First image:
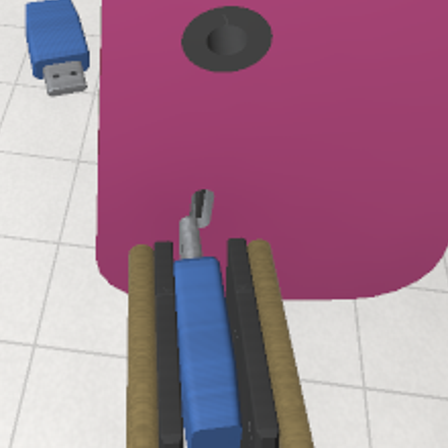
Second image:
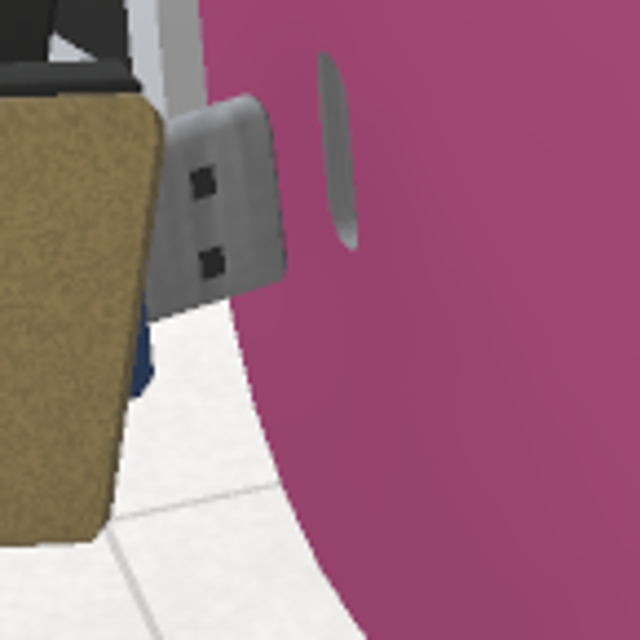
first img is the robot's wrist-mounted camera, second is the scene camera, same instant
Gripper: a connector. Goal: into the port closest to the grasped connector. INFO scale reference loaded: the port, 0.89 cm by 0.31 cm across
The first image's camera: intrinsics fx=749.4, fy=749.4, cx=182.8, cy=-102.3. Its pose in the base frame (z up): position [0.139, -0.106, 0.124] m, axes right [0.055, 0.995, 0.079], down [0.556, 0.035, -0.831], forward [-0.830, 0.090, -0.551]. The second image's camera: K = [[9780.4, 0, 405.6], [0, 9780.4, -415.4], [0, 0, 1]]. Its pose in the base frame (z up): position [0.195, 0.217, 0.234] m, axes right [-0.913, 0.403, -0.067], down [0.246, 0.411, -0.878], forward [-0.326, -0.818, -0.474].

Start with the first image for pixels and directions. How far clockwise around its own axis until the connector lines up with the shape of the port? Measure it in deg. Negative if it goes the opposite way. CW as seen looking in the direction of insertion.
4

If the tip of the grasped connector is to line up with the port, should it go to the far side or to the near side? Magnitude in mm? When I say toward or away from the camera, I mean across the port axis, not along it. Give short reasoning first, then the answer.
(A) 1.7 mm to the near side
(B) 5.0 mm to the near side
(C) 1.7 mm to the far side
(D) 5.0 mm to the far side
The first image: tip at (187, 232), port at (201, 209)
The second image: tip at (268, 186), port at (337, 151)
Let g be the gap along the axis, d the offset away from the first image's camera, and s the offset to the right in the first image
s ≈ -2.1 mm
In the first image it looks 2.8 mm out along the axis: 0.83 g + 0.55 d + 0.01 s = 2.8
In the second image it looks 0.6 mm across the axis (down is positive): 0.9 d + 0.44 s = 0.6
Solving: g = 2.3 mm, d = 1.7 mm
Answer: A

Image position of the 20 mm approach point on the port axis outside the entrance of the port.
(214, 362)

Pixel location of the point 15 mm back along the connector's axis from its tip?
(202, 346)

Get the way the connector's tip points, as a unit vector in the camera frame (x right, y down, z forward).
[-0.11, -0.55, 0.82]

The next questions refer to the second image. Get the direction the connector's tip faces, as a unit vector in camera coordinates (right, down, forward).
[0.89, -0.27, 0.37]

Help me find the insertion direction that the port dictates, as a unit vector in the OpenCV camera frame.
[0.91, -0.25, 0.33]

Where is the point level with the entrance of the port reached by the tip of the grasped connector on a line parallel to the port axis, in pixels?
(322, 170)

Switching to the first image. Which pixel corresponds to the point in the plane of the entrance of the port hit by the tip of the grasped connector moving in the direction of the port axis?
(186, 217)
